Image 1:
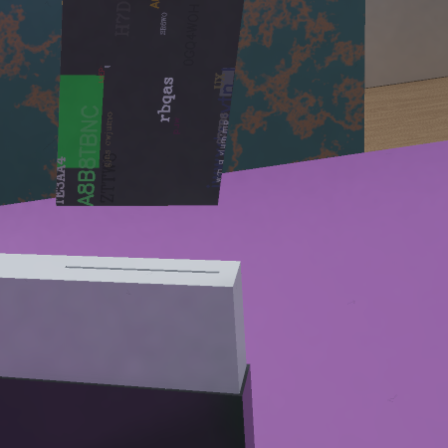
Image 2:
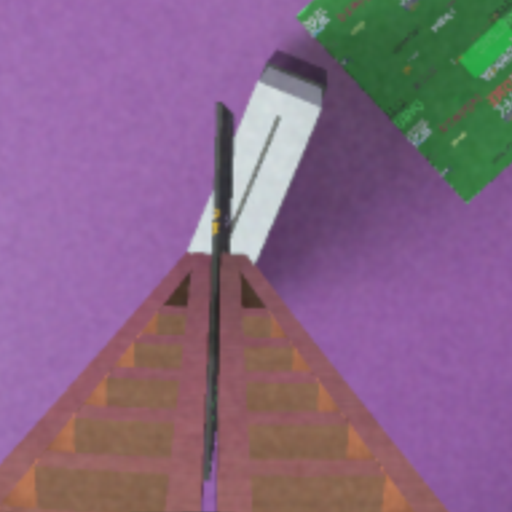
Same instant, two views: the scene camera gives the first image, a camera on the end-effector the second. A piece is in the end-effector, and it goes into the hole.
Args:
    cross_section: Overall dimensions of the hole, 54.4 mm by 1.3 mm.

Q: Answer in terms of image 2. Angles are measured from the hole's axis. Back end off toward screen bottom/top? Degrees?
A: Toward screen top, 9°

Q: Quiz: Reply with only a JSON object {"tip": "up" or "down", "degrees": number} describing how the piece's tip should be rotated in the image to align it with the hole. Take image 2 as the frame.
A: {"tip": "up", "degrees": 9}

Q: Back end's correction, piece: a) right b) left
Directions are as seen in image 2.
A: b

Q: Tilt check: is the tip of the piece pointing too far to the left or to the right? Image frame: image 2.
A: left

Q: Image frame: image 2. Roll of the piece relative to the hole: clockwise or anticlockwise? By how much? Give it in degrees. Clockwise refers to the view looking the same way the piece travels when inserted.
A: Anticlockwise, 21°

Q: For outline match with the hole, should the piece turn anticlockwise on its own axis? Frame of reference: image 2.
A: No

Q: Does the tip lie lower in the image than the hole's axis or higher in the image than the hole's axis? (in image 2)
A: Higher

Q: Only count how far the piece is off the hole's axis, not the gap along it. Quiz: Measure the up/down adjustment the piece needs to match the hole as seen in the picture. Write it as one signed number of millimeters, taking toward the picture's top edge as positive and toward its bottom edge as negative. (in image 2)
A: -1.3 mm
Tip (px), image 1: [137, 205]
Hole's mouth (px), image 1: [140, 269]
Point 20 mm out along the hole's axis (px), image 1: [134, 217]
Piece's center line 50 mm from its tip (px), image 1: [148, 62]
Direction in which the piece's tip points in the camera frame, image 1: [-0.04, 0.86, 0.51]
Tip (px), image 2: [229, 234]
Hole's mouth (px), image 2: [237, 214]
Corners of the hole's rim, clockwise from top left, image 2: [275, 118], [280, 120], [202, 304], [197, 302]
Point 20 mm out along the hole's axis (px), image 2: [229, 234]
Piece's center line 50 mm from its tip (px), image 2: [221, 263]
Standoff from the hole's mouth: 24.5 mm
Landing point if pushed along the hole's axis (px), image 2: [239, 209]
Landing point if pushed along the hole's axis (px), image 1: [144, 269]
